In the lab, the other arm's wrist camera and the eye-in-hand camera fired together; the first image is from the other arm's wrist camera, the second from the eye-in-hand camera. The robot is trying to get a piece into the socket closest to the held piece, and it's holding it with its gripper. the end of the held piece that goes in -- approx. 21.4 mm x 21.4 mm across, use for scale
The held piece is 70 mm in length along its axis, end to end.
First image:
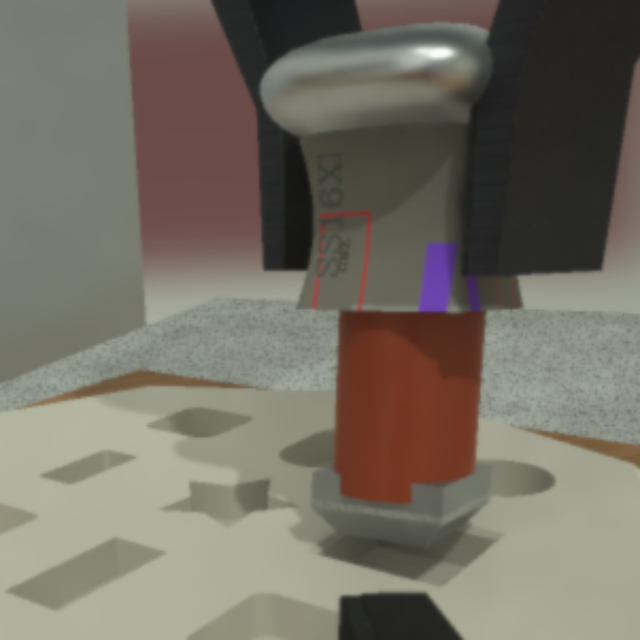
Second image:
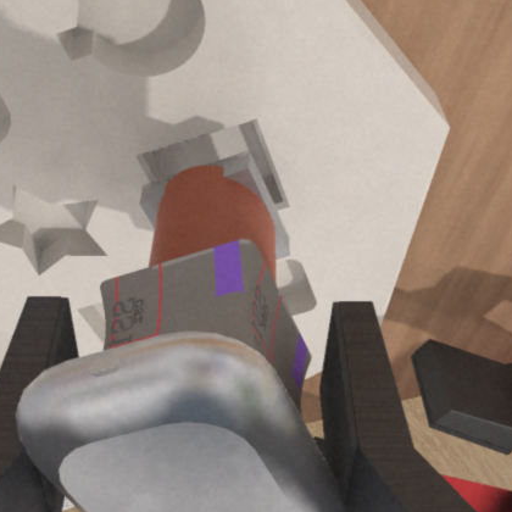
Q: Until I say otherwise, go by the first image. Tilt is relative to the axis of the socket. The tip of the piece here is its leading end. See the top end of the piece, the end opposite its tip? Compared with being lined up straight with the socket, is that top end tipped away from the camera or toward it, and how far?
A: Away from the camera, 9 degrees.
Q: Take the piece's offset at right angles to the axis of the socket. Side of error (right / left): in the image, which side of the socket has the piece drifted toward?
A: Left
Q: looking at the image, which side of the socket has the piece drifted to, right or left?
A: left
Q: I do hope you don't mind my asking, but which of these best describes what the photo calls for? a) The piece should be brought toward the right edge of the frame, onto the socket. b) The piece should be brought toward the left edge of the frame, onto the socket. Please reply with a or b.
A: a
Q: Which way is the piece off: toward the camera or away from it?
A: Toward the camera, 1.6 mm.
